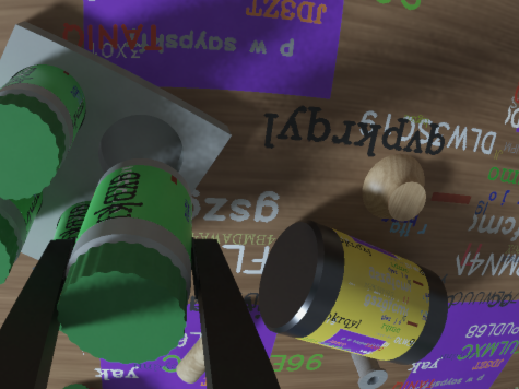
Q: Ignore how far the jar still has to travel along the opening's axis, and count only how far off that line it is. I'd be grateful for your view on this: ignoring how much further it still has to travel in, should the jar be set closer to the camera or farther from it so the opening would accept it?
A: closer

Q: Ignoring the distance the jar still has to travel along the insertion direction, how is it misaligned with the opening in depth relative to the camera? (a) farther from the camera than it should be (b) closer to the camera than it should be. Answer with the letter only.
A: a

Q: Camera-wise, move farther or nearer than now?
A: Nearer

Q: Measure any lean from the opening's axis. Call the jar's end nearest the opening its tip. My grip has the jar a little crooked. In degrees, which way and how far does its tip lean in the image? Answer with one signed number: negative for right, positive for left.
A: -4.4°

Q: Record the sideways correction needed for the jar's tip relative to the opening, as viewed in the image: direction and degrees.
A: Left, 4.4°

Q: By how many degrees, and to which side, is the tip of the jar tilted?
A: 4.4° to the right

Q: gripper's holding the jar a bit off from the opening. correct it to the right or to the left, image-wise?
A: to the left

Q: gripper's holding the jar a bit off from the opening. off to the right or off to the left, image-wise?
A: to the right

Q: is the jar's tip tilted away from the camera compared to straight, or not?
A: no

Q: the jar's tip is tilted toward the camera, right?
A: yes
